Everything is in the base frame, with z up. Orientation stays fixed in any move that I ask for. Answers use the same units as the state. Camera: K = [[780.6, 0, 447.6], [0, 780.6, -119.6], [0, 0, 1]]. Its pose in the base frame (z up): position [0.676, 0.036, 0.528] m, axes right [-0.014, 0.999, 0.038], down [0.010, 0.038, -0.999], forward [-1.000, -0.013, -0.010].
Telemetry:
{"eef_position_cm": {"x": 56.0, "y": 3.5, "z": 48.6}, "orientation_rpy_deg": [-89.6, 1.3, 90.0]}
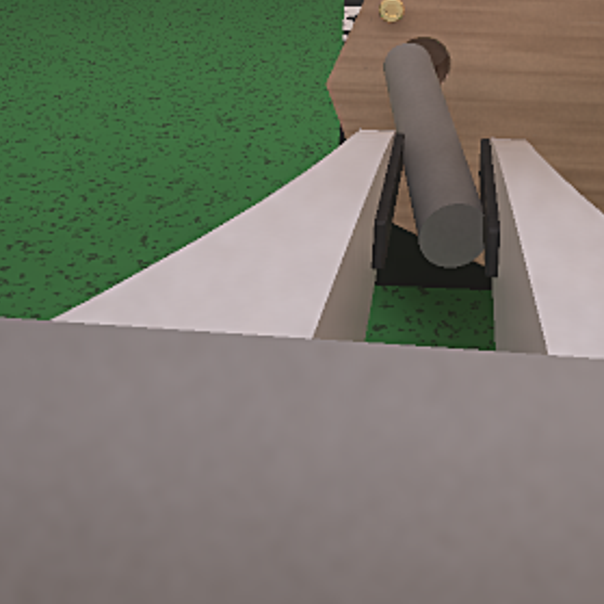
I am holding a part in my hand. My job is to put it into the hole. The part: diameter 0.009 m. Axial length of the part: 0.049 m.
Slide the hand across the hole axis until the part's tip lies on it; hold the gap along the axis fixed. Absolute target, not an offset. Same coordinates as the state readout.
{"x": 56.0, "y": 3.8, "z": 48.6}

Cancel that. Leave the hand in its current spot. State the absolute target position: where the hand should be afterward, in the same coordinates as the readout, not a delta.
{"x": 56.0, "y": 3.5, "z": 48.6}

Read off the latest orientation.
[-89.6, 1.3, 90.0]
